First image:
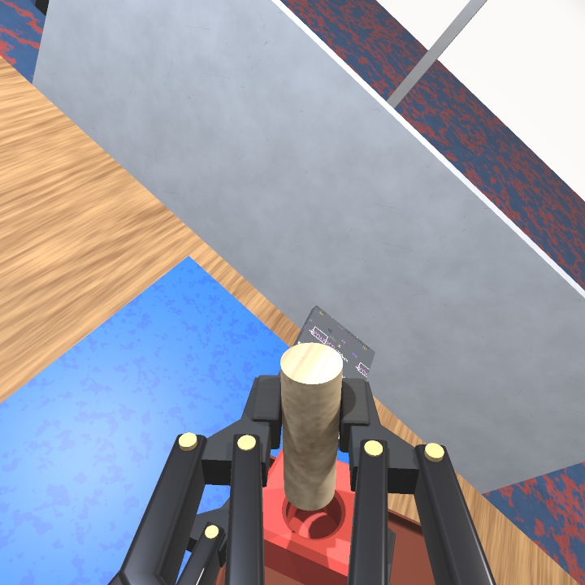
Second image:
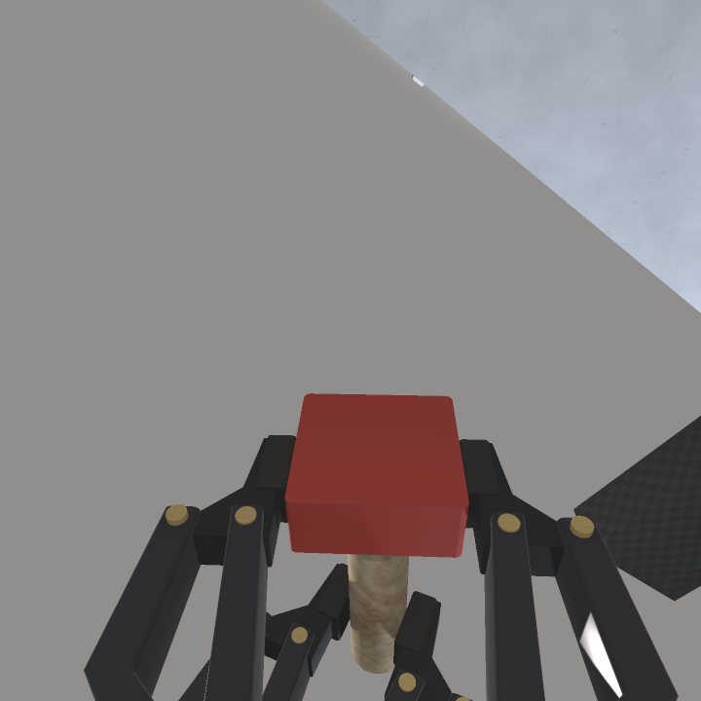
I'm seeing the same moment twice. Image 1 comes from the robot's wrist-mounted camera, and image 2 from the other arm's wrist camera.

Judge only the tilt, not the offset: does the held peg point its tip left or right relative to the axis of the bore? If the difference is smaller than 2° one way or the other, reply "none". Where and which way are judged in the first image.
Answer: none

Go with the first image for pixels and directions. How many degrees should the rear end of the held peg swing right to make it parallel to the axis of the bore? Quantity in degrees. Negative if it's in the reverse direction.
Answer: 0.5

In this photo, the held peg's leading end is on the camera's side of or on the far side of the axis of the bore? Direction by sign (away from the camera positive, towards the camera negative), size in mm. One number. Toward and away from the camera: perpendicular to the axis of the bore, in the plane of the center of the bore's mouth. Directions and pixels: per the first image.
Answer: 1.4
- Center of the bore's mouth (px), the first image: [313, 509]
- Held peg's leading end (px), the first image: [309, 487]
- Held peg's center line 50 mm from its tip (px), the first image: [311, 375]
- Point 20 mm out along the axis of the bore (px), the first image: [315, 472]
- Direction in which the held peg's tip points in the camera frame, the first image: [0.01, 0.85, 0.53]
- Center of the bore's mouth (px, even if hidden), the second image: [370, 510]
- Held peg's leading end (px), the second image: [378, 534]
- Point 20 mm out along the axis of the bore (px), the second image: [370, 559]
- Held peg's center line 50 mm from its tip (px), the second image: [377, 638]
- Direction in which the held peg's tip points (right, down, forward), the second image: [-0.02, -0.84, -0.54]
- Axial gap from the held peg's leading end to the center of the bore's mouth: 10.2 mm
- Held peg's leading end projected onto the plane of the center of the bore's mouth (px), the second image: [378, 508]
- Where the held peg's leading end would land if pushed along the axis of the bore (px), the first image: [308, 505]

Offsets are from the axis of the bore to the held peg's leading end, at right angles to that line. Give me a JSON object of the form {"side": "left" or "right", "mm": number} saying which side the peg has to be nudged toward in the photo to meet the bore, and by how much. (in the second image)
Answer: {"side": "left", "mm": 2.1}

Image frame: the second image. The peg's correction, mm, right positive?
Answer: -2.1 mm
